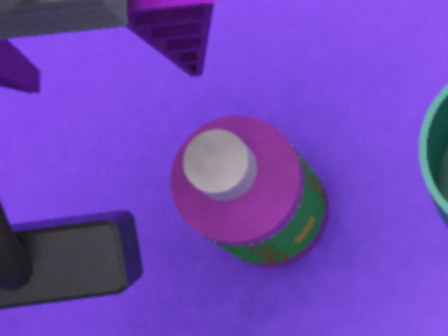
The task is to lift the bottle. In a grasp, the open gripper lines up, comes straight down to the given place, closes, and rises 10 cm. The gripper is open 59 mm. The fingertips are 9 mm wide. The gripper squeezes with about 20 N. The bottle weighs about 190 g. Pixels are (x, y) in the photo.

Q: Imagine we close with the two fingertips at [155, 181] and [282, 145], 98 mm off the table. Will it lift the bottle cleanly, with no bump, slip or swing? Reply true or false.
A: true
